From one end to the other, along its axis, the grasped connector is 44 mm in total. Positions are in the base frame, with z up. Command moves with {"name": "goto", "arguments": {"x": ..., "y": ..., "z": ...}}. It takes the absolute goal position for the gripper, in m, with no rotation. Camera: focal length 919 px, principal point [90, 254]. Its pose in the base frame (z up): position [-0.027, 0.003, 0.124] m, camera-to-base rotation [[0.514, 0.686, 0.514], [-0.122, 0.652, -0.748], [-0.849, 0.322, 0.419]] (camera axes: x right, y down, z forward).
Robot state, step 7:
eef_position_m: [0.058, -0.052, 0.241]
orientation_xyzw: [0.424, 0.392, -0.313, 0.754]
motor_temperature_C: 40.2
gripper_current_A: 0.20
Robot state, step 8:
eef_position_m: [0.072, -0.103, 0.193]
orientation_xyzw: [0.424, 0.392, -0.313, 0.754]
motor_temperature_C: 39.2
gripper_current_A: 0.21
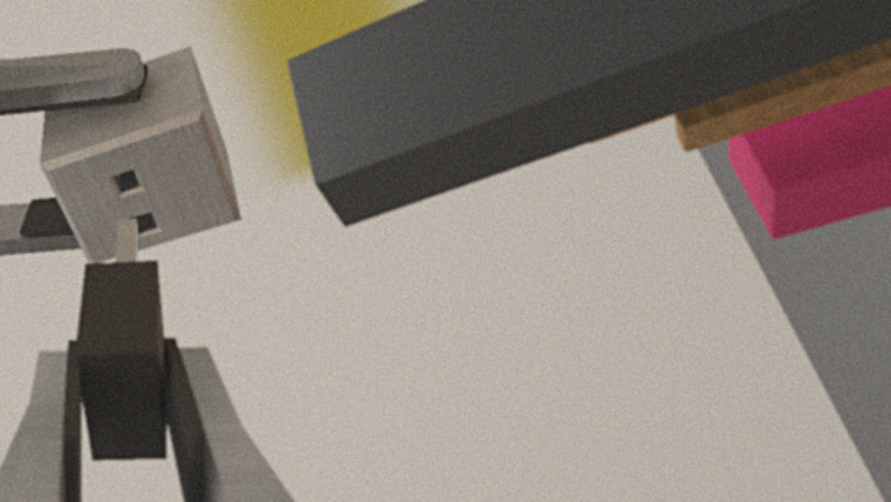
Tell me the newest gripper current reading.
0.21 A
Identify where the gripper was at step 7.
[0.058, -0.052, 0.241]
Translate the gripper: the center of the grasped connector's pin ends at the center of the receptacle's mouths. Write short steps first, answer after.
Now at [0.072, -0.103, 0.193]
Move by [0.004, -0.022, 0.003]
x: 0.072 + 0.004 = 0.076
y: -0.103 - 0.022 = -0.125
z: 0.193 + 0.003 = 0.196
Answer: {"name": "goto", "arguments": {"x": 0.076, "y": -0.125, "z": 0.196}}
